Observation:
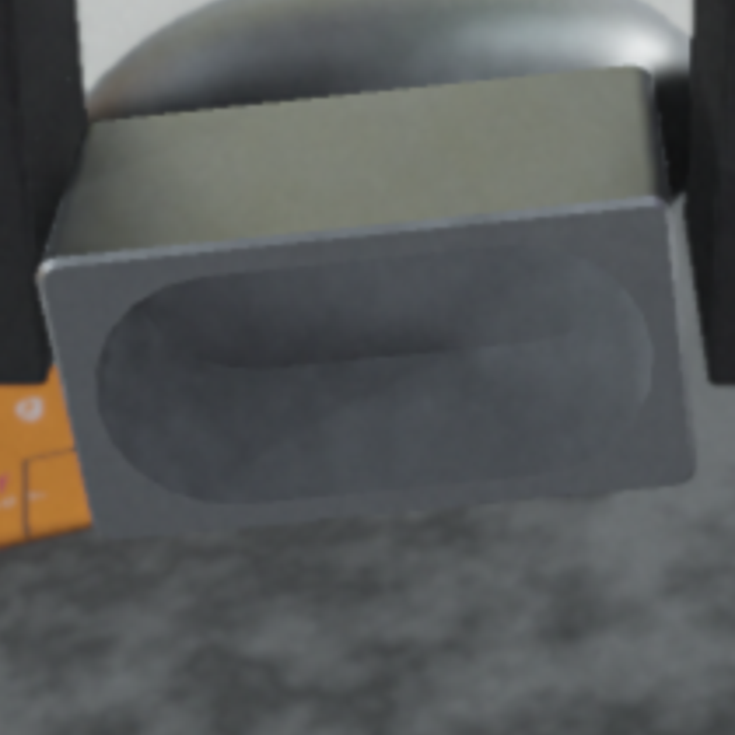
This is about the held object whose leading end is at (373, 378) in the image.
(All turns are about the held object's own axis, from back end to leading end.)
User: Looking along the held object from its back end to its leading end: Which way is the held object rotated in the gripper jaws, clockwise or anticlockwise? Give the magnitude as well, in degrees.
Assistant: 6.7° clockwise
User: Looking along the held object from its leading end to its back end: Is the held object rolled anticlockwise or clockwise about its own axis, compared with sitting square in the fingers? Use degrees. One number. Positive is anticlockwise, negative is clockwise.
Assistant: +6.7
